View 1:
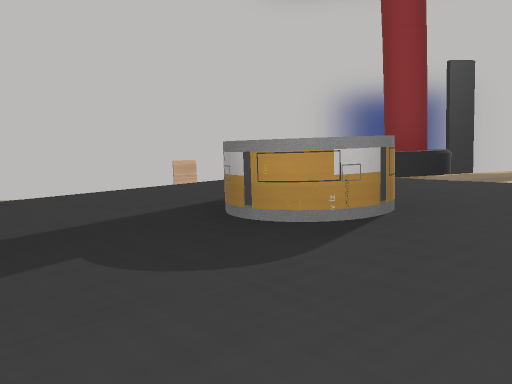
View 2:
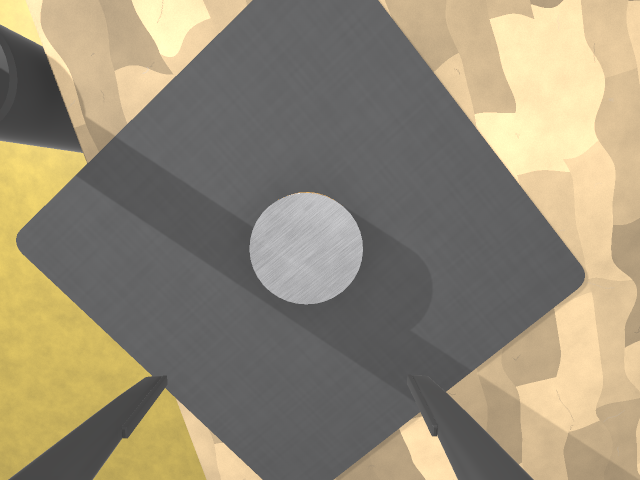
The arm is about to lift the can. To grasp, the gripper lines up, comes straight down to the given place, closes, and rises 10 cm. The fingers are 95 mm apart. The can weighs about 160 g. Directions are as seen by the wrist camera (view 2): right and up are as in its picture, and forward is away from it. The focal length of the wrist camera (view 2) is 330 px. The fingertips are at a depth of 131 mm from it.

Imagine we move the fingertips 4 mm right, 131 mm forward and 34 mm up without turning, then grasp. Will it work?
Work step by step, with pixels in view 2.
Open fingertips: [249, 266] and [369, 267]
Their height above the table: 22 mm
Way in: clear.
The fingers overlap it by 13 mm from their tips.
Width at the pads: 79 mm
Once gripped, the pads press on it about 25° from head-on.
Weight: about 160 g
Center of mass: [306, 246], 16 mm horizontally from the middle of where it's gripped
The pads can hold that.
Answer: Yes.

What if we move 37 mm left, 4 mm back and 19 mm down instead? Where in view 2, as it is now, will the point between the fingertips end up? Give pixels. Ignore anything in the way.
[192, 431]

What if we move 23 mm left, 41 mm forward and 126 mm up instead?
[251, 105]
